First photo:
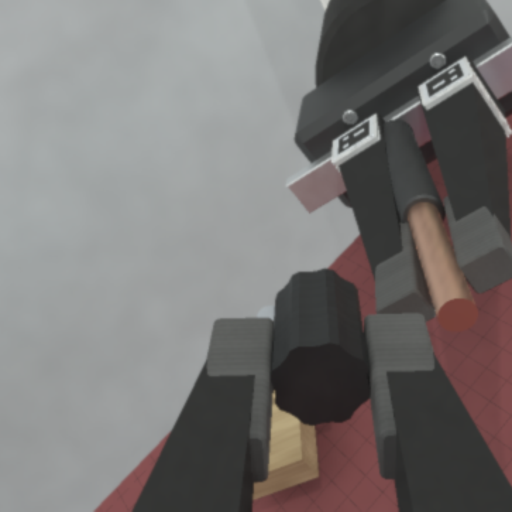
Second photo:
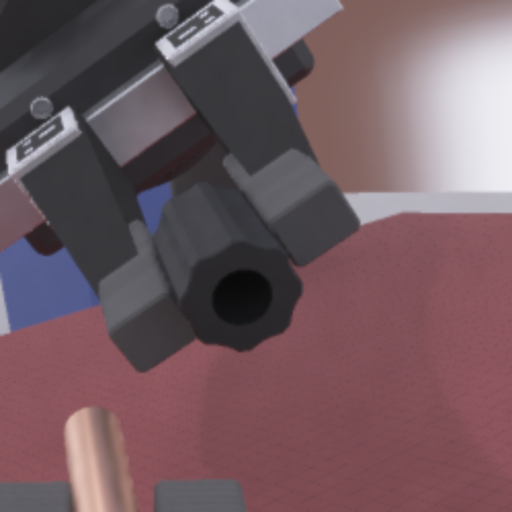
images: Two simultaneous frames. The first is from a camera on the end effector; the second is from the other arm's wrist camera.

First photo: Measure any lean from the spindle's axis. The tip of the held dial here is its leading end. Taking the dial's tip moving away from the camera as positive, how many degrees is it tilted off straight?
2°

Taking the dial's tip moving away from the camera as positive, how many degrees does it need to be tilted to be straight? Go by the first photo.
-2°

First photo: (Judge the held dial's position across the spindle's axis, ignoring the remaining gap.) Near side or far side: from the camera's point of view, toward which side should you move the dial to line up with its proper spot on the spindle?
Far side

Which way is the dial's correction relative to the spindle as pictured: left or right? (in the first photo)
Right

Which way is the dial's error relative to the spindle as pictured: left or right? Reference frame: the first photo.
Left
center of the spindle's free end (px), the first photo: (457, 315)
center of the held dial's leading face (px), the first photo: (318, 304)
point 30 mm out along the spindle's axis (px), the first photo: (497, 429)
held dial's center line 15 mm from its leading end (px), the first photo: (319, 352)
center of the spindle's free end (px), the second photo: (92, 432)
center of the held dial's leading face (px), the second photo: (242, 297)
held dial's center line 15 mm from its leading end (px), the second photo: (218, 254)
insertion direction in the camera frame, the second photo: [0.09, 0.36, -0.93]
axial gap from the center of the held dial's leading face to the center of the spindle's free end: 0.8 mm
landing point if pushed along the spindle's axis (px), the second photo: (243, 299)
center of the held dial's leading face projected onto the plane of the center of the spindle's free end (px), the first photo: (317, 302)
